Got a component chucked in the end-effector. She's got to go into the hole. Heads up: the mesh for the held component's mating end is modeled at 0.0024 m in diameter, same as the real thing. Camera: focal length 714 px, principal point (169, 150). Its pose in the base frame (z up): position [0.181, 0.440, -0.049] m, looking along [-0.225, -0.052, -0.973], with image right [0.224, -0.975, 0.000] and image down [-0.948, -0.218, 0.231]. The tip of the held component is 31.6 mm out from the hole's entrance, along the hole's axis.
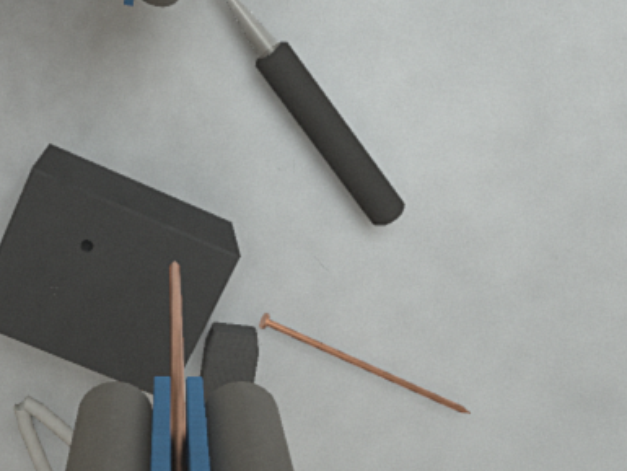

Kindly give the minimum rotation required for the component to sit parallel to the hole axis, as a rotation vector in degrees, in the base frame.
[0, 0, 0]

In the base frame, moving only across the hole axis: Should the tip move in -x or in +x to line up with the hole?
-x

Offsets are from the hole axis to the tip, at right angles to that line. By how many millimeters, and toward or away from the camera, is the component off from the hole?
11.9 mm toward the camera.

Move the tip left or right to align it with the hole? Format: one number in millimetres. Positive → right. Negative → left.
-21.9

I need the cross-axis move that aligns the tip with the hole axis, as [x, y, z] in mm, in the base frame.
[-13.4, 21.0, 0.0]

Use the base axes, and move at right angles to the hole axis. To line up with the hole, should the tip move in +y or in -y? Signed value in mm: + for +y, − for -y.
+21.0

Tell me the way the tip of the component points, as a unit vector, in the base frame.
[0.00, 0.00, -1.00]
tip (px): (174, 261)
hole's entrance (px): (86, 246)
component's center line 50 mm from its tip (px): (176, 384)
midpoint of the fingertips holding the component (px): (177, 438)
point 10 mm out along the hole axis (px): (82, 260)
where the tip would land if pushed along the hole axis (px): (173, 216)
